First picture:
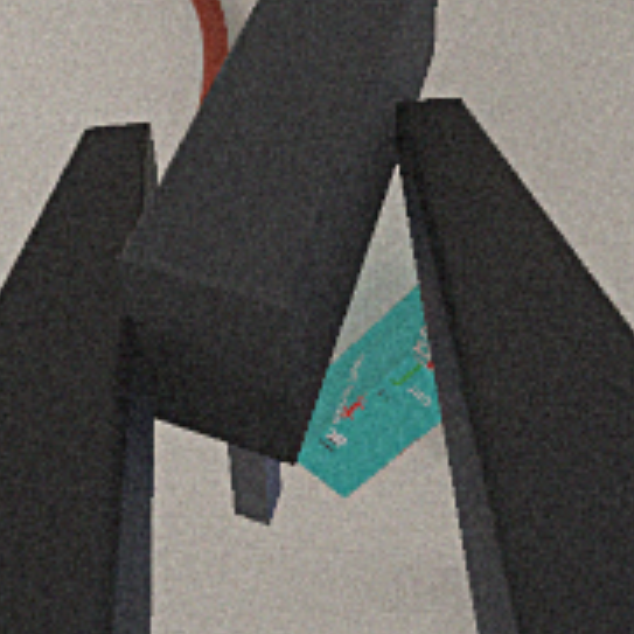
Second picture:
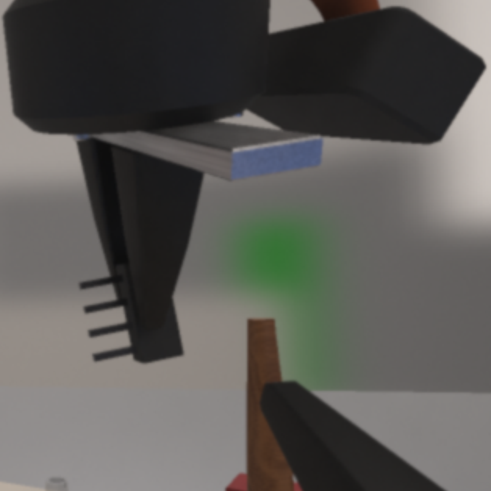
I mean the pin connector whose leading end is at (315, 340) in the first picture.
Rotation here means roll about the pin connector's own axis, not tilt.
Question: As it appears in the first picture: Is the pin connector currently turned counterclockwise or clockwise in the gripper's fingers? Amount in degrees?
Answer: Clockwise, 23°

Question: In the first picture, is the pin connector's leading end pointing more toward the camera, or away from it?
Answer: Away
